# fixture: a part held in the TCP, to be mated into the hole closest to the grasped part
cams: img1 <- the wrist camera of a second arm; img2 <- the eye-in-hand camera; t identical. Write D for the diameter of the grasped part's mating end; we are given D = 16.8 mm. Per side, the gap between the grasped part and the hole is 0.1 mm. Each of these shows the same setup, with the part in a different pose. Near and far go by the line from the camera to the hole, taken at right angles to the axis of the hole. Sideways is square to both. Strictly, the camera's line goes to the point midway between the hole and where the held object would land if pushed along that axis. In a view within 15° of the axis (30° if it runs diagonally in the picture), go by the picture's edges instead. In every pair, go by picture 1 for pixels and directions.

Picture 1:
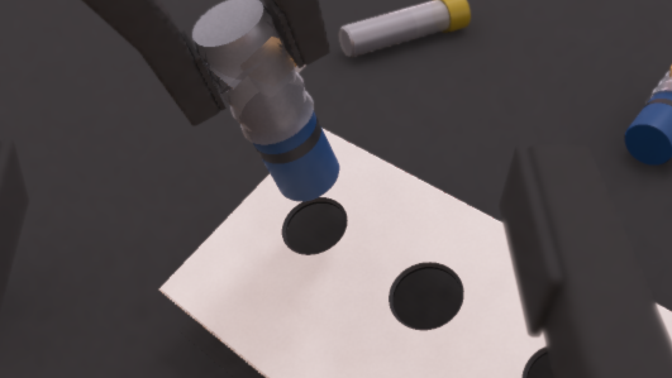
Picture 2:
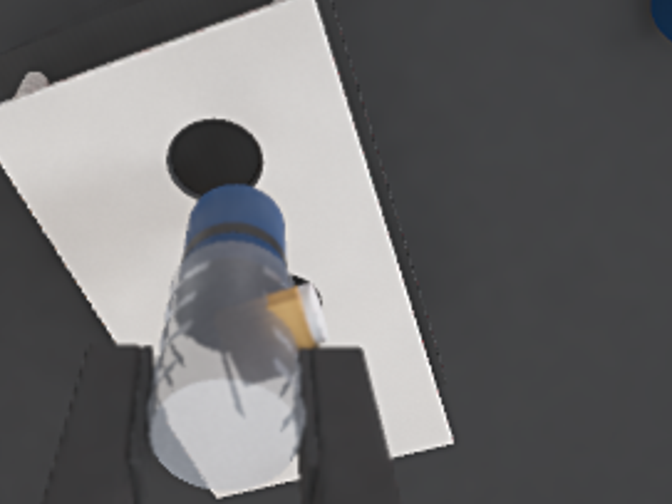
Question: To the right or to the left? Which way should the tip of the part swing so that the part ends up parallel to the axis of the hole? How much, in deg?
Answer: 2° left
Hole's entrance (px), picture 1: (314, 225)
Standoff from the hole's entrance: 20 mm

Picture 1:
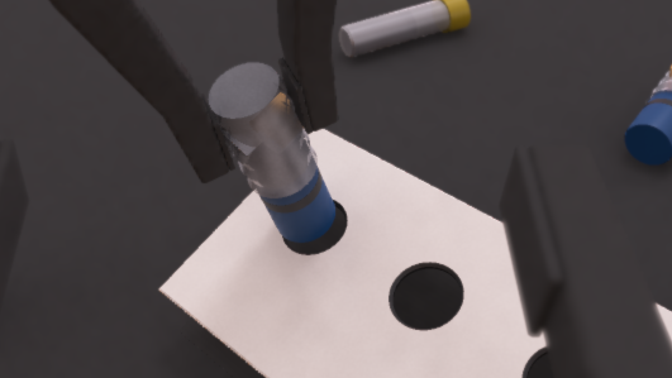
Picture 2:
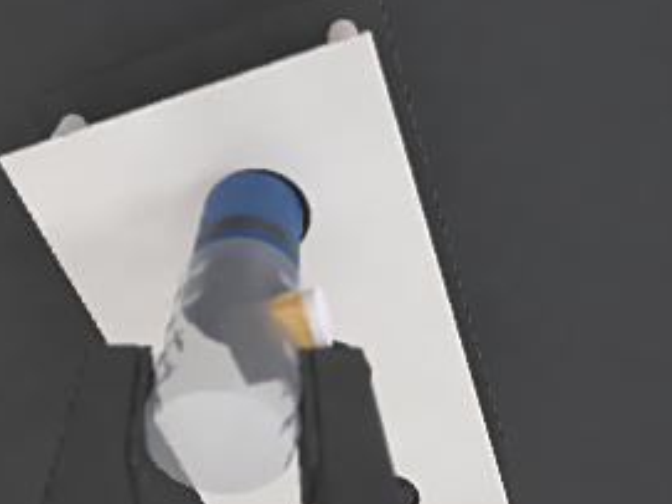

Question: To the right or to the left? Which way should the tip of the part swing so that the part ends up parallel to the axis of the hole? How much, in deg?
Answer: 0°

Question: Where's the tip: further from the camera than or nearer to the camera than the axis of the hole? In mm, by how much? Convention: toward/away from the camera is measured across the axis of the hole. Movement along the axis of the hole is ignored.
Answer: 2 mm further
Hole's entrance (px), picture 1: (314, 225)
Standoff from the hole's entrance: 2 mm
